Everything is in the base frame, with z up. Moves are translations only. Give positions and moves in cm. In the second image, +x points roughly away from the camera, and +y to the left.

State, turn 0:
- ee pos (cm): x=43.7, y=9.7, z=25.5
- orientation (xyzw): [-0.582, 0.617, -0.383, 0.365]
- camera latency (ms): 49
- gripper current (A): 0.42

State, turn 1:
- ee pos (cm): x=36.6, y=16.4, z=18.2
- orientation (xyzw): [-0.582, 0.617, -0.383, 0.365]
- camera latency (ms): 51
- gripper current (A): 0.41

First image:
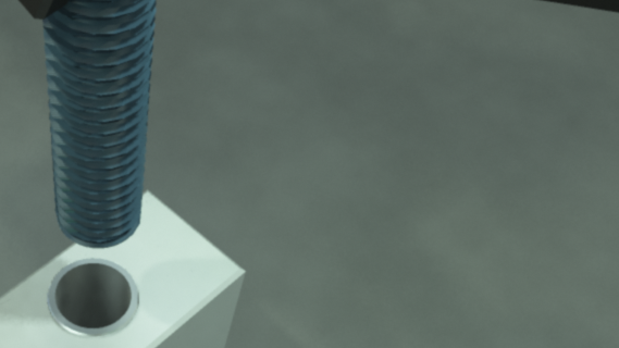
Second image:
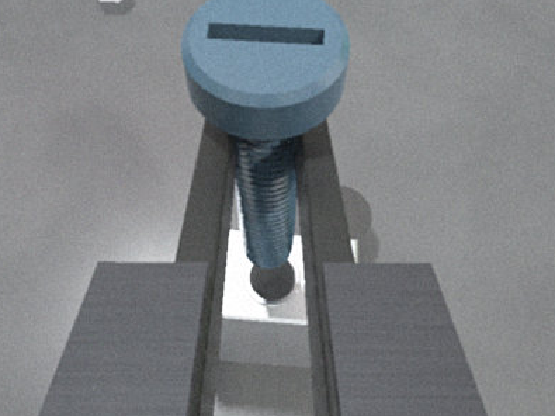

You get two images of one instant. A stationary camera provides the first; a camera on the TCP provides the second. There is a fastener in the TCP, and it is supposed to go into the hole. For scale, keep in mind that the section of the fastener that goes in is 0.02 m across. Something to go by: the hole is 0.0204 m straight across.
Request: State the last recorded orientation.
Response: [-0.582, 0.617, -0.383, 0.365]
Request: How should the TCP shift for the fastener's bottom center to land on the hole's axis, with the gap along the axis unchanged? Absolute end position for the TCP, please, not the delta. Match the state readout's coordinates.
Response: x=36.6, y=16.2, z=18.2
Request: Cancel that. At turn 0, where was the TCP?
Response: x=43.7, y=9.7, z=25.5
